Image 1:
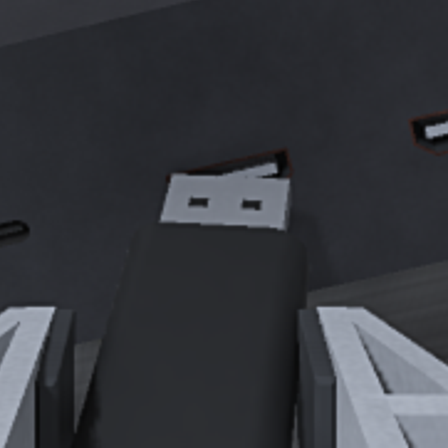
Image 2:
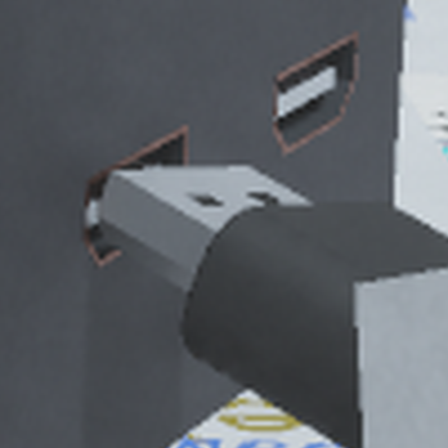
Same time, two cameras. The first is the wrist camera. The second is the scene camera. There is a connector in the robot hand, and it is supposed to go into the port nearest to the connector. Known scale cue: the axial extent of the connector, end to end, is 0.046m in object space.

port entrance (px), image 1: [231, 181]
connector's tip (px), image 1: [232, 189]
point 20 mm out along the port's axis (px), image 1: [240, 286]
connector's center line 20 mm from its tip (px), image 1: [203, 339]
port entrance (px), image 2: [136, 198]
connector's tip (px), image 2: [164, 202]
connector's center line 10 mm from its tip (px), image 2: [298, 280]
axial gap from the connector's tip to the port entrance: 1.7 mm
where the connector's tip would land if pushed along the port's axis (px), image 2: [136, 197]
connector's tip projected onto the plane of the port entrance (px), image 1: [232, 181]
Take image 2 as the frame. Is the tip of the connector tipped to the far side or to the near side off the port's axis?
far side
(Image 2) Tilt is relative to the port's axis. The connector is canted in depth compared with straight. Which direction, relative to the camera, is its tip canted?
Away from the camera
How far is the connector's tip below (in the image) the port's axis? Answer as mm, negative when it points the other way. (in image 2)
-0.1
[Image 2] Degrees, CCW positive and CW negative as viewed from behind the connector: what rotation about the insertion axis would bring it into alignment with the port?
8°
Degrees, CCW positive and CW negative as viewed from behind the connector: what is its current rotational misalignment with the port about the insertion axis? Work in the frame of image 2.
-8°
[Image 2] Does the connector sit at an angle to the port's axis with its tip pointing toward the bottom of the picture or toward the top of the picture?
up
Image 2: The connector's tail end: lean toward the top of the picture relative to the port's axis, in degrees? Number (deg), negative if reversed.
-17
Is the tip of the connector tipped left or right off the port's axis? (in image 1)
right
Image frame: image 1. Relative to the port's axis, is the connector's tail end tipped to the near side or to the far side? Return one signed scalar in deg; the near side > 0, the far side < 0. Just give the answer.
-16
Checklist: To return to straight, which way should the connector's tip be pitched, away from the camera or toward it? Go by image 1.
The tip should be pitched 16° away from the camera.
